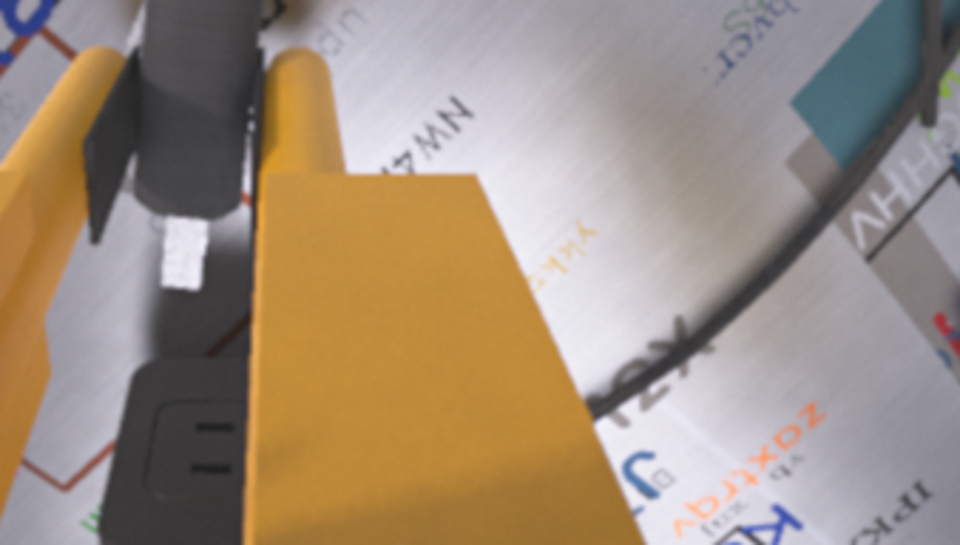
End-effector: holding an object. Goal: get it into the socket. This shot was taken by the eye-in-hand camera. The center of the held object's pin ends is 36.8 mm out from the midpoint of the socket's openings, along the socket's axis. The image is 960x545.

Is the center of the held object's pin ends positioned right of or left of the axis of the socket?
left
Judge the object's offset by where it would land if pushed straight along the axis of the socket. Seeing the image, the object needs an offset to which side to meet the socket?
The right
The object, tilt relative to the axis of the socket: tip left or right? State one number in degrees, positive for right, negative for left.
-6.1
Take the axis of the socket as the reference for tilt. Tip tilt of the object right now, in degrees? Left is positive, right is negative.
+6.1°
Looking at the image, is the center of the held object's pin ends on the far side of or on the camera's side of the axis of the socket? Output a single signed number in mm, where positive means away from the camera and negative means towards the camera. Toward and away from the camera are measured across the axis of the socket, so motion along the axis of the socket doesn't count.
5.1
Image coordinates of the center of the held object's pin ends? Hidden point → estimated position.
(184, 268)
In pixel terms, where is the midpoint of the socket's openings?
(213, 447)
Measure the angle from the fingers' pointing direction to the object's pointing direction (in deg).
90.1°
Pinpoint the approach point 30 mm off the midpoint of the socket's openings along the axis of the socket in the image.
(207, 315)
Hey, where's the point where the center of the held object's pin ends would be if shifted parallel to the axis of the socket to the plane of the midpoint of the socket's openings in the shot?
(192, 432)
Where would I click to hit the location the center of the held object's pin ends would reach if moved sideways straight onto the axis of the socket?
(206, 282)
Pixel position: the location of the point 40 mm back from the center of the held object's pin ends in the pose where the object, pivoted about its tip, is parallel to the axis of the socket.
(176, 51)
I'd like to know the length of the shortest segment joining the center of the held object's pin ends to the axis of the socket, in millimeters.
6.4 mm
